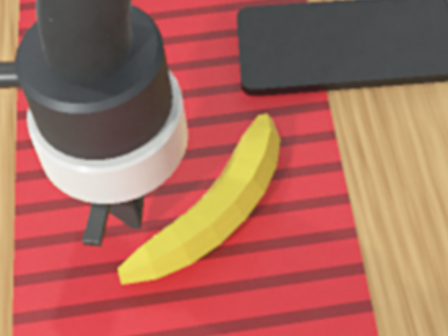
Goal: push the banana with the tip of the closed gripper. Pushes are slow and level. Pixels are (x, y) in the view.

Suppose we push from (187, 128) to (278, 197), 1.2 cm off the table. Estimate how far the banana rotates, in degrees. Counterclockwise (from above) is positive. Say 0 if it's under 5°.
-40
